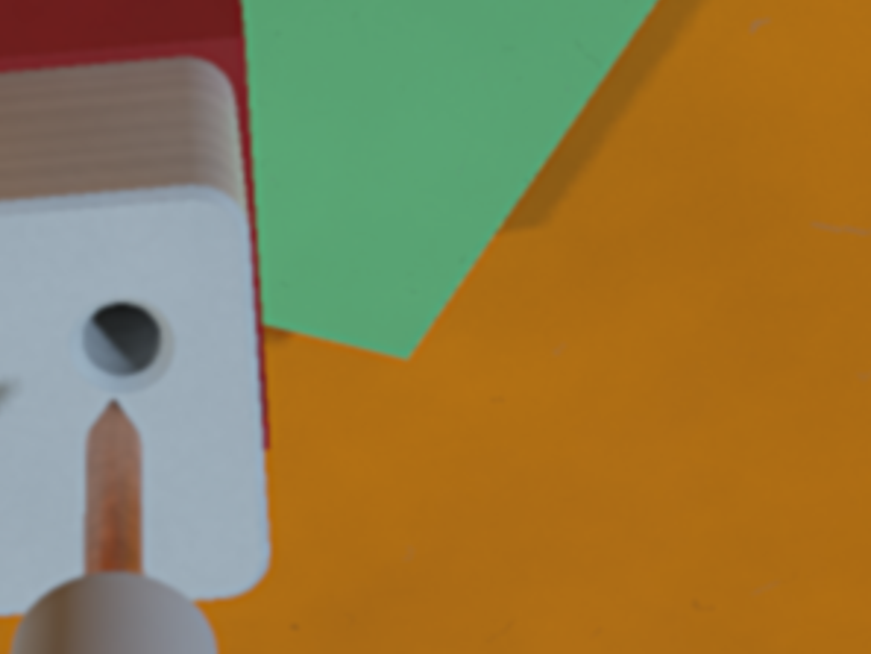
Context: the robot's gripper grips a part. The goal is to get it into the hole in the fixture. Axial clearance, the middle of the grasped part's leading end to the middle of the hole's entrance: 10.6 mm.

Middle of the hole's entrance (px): [121, 345]
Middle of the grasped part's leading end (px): [113, 402]
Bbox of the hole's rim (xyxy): [81, 307, 162, 382]
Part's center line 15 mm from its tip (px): [113, 510]
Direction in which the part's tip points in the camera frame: [-0.03, -0.63, 0.78]
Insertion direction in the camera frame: [-0.02, -0.63, 0.78]
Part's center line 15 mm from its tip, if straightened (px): [112, 511]
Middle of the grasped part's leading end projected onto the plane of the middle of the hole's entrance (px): [113, 335]
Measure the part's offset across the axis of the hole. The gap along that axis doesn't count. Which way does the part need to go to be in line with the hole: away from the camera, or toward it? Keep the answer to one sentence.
It needs to go away from the camera.
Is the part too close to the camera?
Yes.
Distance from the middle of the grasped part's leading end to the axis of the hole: 1 mm
